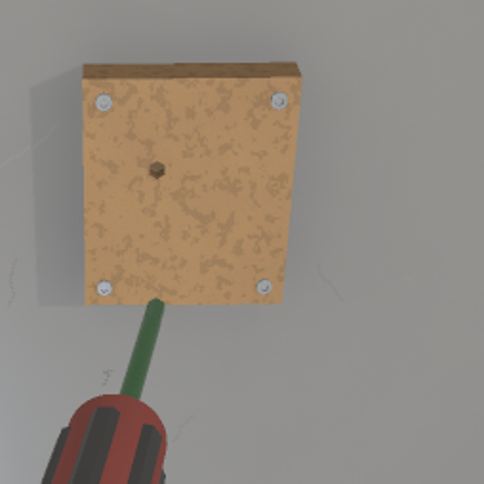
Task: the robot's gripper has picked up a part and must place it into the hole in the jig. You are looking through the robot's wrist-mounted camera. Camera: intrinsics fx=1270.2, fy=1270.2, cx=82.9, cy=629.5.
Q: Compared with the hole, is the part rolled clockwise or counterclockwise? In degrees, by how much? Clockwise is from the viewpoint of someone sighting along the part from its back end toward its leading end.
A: 1 degree clockwise

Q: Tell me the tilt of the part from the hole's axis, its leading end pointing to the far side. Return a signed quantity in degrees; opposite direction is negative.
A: 2

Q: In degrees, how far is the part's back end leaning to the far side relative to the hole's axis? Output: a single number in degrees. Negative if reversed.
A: -2

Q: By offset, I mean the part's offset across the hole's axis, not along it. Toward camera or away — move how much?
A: 6.8 mm toward the camera.

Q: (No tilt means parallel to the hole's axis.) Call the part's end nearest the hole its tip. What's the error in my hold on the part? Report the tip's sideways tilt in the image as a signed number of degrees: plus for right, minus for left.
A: 8°

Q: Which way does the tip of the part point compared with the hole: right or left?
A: Right

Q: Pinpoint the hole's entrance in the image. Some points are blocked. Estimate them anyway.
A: (157, 169)

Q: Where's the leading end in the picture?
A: (156, 306)

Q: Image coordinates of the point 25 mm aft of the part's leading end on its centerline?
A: (142, 353)

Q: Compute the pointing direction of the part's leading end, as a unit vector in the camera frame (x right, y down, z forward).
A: [0.16, -0.60, 0.78]

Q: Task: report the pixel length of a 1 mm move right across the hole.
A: 3.8

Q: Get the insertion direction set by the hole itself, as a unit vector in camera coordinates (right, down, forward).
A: [0.01, -0.63, 0.78]

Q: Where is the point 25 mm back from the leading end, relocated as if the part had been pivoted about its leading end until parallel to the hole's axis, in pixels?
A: (160, 356)

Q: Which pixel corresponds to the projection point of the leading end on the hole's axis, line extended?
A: (167, 276)

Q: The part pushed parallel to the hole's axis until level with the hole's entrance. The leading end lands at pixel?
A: (148, 196)
